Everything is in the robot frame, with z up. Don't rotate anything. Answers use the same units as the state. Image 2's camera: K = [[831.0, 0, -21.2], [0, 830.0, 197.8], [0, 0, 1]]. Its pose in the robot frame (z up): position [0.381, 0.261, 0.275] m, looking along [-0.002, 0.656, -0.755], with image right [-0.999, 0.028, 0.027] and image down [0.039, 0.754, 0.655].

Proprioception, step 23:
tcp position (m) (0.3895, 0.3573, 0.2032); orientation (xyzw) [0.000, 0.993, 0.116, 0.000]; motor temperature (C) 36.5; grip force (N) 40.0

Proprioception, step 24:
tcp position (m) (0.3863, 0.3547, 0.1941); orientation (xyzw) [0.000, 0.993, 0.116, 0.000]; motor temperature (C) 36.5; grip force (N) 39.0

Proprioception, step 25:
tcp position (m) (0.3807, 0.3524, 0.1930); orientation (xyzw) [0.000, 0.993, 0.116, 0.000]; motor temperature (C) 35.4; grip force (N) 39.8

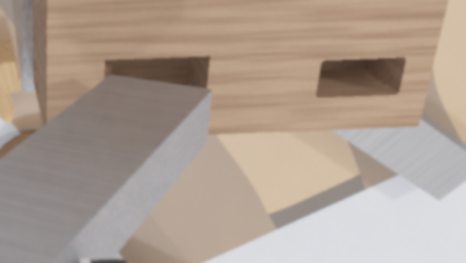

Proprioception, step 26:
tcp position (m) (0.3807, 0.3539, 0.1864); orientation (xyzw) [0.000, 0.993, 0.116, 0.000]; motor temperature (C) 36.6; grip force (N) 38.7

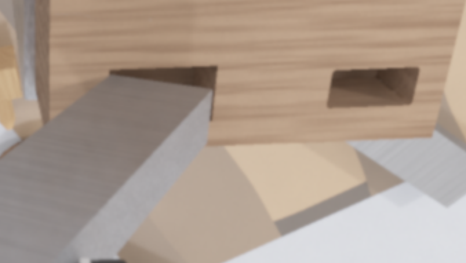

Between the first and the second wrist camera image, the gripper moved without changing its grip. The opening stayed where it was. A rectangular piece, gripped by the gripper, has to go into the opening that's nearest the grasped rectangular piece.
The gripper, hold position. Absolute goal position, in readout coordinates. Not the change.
(0.3807, 0.3539, 0.1864)
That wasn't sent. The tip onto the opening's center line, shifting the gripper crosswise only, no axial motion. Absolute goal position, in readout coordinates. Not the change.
(0.3788, 0.3536, 0.1863)
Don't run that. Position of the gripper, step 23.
(0.3895, 0.3573, 0.2032)
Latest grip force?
38.7 N
